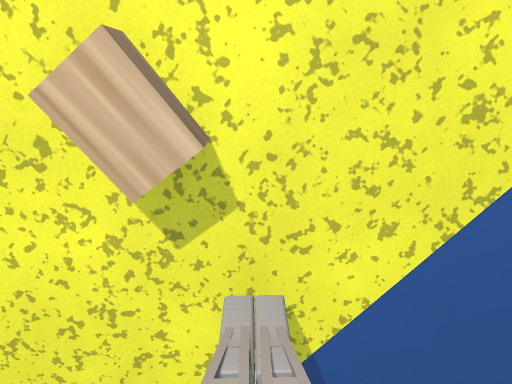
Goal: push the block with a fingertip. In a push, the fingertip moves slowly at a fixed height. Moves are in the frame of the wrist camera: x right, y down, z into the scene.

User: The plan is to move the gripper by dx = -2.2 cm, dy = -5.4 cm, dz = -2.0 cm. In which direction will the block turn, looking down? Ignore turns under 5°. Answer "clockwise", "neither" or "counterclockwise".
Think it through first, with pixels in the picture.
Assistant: The push goes from (254, 308) to (171, 132).
In the picture, it goes mostly up.
The center of mass is at (127, 119).
The push's line passes right of the center of mass.
Pushing up, right of the center of mass, turns it counterclockwise.
Answer: counterclockwise

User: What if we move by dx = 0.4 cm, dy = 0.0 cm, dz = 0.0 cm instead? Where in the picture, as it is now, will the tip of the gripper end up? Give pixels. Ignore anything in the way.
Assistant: (266, 308)

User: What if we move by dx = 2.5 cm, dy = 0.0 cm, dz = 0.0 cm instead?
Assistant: (331, 308)
